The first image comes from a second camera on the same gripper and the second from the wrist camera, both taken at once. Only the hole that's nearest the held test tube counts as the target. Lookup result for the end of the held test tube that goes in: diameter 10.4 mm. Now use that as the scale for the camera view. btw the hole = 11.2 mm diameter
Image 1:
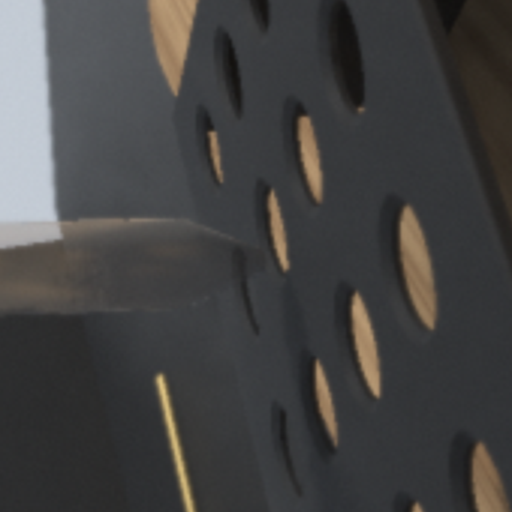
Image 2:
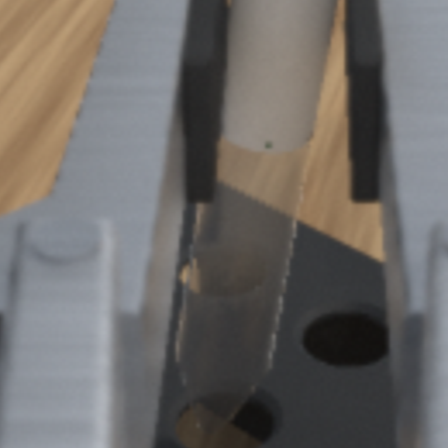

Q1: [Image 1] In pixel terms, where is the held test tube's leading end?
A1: [262, 260]
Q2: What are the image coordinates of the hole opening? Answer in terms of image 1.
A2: [270, 232]
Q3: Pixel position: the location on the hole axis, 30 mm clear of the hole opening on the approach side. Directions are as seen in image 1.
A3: [17, 271]
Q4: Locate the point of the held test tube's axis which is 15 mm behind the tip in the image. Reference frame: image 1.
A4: [134, 264]
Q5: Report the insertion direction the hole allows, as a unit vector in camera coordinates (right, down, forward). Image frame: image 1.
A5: [0.99, -0.15, 0.01]
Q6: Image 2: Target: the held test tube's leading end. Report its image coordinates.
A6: [210, 425]
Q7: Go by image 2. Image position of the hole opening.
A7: [224, 418]
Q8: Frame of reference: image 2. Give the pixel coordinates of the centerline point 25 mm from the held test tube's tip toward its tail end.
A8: [243, 237]
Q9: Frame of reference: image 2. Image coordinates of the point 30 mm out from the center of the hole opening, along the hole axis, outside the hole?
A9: [220, 184]
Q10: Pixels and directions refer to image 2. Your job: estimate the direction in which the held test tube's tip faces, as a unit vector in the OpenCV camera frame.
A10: [-0.16, 0.92, 0.36]
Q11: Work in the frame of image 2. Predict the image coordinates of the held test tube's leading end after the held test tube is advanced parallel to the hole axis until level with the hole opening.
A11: [211, 442]
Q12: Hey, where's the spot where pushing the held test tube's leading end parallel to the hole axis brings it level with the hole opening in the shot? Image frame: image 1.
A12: [280, 257]
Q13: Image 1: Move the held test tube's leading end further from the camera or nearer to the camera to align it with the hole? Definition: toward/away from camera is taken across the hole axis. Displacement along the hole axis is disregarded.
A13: further
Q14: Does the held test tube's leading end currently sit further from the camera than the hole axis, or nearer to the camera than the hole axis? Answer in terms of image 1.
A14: nearer
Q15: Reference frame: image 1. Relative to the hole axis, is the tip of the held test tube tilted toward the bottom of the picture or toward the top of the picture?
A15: down
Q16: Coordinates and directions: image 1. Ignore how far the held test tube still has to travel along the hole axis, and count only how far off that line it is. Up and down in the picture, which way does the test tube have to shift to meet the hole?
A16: Up
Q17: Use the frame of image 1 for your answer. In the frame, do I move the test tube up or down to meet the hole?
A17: up
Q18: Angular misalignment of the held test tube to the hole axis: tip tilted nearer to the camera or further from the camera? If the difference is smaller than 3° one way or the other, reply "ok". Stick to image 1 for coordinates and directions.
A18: further
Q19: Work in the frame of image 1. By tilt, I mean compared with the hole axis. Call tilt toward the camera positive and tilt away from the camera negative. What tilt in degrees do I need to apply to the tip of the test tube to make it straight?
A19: +7°
